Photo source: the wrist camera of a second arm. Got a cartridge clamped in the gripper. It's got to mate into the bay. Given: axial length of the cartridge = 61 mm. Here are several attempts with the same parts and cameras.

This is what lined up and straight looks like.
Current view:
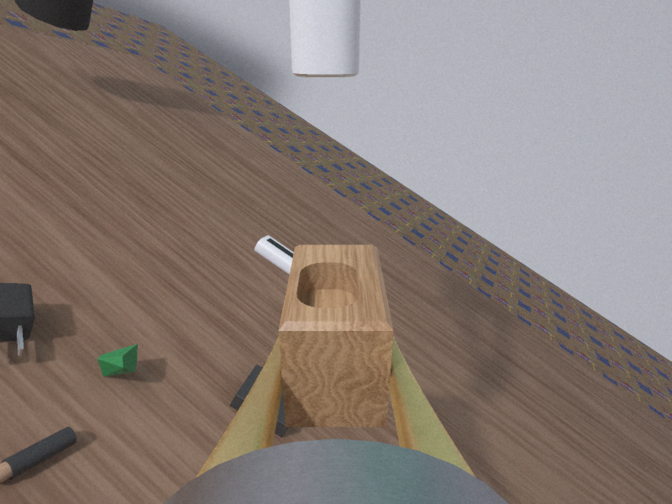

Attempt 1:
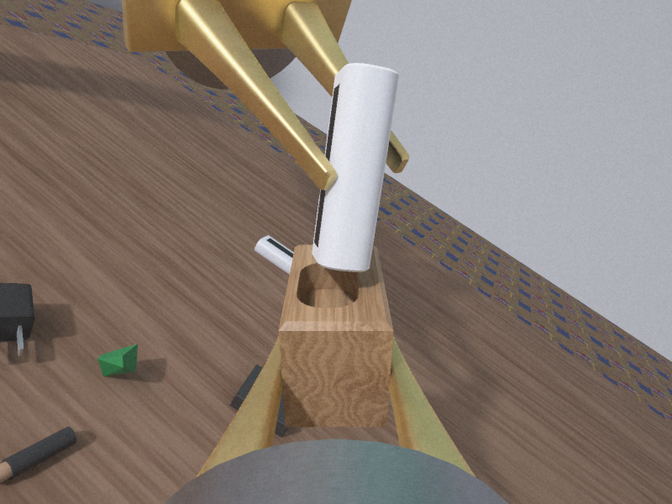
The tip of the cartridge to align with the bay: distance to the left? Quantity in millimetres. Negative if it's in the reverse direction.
3.7

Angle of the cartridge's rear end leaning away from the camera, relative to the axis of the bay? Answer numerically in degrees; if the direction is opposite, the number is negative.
16

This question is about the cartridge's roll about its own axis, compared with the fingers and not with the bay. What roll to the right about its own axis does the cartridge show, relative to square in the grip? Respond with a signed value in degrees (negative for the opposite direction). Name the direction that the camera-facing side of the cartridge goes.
-26

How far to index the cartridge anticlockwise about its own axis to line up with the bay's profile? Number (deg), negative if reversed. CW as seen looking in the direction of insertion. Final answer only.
-9

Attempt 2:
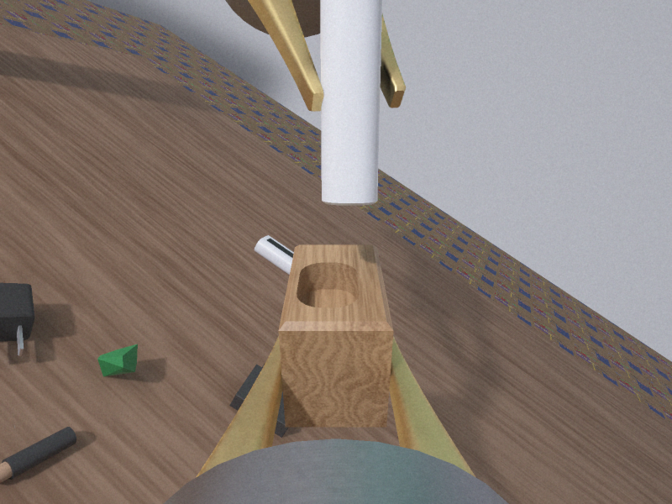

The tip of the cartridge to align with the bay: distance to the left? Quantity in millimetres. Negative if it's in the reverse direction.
7.0

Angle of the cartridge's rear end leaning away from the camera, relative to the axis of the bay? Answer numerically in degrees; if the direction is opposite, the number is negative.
12

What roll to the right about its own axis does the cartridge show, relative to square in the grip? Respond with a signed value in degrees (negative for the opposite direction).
-18

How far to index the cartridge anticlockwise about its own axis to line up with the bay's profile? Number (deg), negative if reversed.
3

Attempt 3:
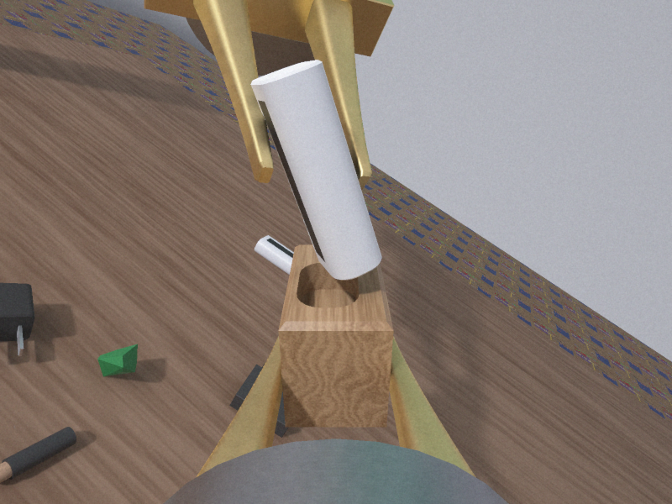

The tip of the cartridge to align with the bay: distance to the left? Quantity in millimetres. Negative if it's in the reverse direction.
7.0

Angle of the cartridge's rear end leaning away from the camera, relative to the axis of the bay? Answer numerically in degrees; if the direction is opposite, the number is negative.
-2

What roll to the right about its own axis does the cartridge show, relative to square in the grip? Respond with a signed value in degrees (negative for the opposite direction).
-2

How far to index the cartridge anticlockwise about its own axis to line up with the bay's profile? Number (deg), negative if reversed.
-21

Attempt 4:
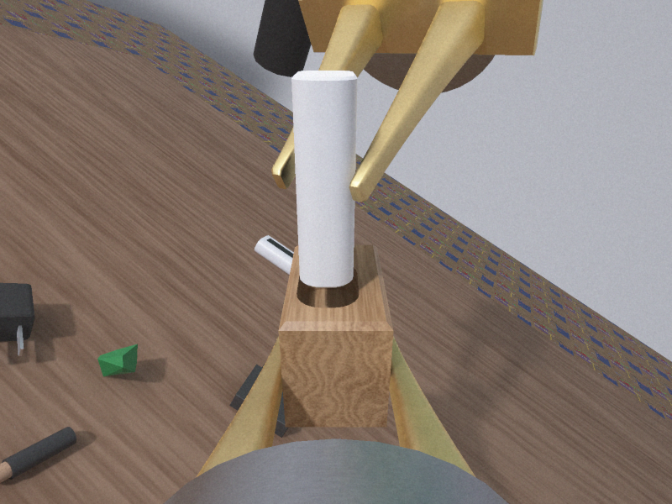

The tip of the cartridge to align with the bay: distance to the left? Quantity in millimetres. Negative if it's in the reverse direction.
-0.4

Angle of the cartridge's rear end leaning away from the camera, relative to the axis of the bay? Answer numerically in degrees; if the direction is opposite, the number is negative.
0

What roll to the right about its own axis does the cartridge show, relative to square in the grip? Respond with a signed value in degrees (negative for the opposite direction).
27

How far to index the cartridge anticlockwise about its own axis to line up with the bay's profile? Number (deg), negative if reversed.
0

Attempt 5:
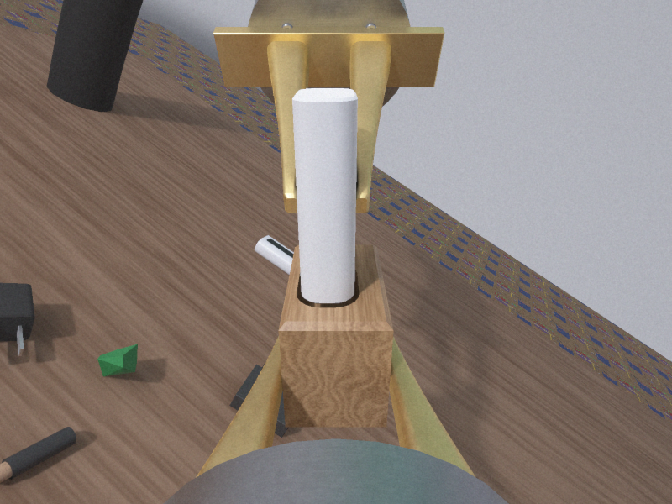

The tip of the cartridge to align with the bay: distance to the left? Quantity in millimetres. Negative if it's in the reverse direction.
0.0

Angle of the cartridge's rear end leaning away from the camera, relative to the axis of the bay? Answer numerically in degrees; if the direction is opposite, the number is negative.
0

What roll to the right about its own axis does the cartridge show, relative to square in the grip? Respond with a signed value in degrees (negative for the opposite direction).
0

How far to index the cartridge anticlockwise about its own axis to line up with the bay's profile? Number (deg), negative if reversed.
0

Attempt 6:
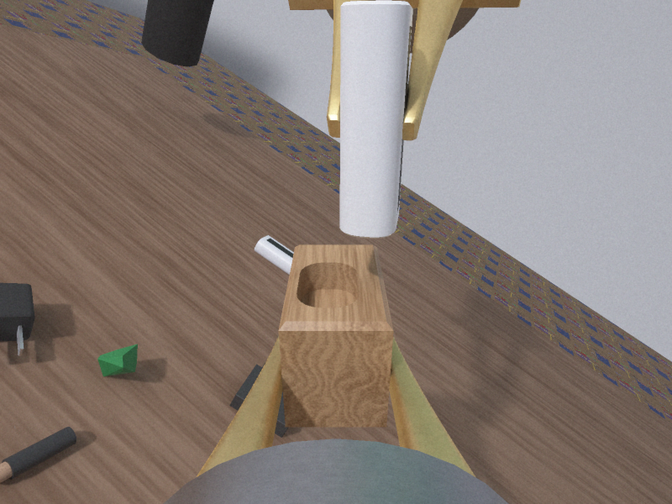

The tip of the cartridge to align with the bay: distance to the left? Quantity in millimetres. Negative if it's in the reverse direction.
13.5

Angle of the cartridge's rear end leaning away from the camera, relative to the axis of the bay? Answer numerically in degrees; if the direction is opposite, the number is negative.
0

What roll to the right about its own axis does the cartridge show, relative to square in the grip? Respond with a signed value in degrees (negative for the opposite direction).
0

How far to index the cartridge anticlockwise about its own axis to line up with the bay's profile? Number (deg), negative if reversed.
11

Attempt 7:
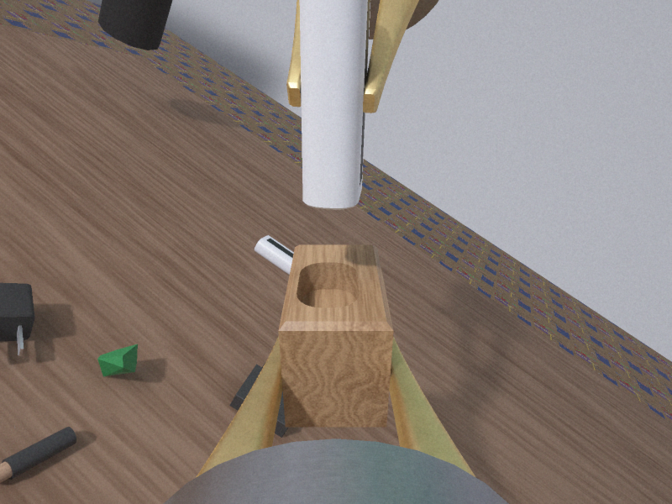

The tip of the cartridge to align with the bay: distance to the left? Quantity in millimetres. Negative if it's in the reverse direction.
1.9

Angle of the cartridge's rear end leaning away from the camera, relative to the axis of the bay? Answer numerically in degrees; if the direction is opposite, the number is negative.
0

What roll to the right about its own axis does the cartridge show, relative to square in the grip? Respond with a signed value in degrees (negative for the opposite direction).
0

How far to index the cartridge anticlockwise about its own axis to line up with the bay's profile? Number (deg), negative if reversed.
8
